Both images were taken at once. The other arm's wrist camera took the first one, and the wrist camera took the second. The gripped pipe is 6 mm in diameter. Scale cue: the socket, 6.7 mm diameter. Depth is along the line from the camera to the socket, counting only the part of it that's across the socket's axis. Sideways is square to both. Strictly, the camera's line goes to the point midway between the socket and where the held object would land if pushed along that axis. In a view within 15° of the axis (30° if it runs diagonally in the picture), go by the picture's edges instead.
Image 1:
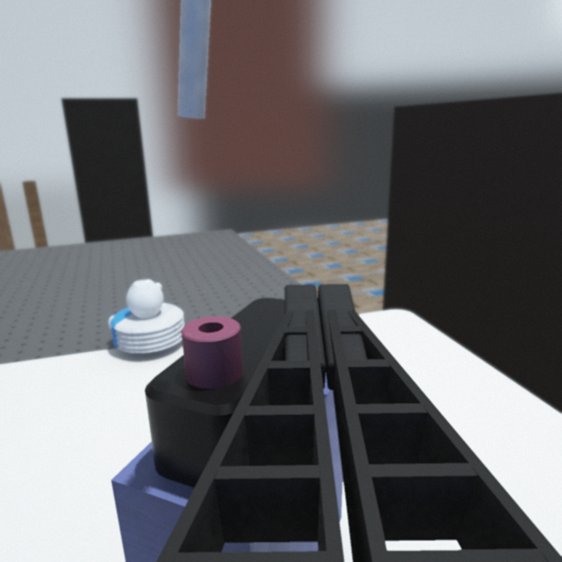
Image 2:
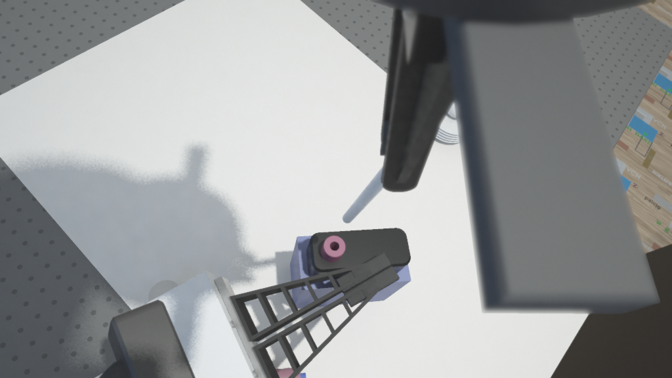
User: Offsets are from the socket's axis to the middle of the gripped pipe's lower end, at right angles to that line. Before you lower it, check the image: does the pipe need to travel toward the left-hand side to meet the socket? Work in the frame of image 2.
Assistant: No

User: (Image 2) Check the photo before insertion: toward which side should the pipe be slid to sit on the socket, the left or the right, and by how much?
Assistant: The right, 1.0 mm

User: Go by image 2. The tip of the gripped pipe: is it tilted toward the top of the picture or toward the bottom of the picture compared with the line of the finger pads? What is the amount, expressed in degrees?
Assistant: up, 10 degrees

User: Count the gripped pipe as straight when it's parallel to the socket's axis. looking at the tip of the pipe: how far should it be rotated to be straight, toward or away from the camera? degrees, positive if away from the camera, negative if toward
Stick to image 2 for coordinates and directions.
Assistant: -10°

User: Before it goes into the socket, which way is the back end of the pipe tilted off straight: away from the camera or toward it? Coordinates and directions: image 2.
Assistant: The back end is tilted 10° toward the camera.

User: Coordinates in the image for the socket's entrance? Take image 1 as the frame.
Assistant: x=210, y=327

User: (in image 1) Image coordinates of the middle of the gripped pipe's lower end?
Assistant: x=191, y=116

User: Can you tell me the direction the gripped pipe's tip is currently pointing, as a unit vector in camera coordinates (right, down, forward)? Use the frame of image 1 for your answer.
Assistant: [-0.13, 0.90, 0.42]

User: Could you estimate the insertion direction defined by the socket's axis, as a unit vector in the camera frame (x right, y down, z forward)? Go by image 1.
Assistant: [0.02, 0.95, 0.32]

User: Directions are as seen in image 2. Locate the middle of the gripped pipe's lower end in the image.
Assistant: x=347, y=218

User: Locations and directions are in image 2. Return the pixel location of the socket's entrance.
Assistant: x=334, y=246

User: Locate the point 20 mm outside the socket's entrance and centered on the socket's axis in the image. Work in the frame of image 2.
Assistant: x=339, y=236

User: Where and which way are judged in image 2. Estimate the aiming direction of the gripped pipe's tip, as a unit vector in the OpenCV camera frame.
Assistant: [-0.14, 0.25, 0.96]

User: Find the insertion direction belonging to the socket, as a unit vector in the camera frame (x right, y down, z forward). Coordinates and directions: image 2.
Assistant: [-0.16, 0.42, 0.89]

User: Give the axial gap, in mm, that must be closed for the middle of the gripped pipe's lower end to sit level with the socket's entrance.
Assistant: 52.6 mm

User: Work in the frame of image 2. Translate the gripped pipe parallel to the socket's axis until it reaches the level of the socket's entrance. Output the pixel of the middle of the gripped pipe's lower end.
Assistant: x=333, y=245

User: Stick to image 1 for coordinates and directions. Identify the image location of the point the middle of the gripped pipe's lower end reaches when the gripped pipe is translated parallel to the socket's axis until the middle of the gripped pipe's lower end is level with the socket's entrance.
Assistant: x=208, y=328
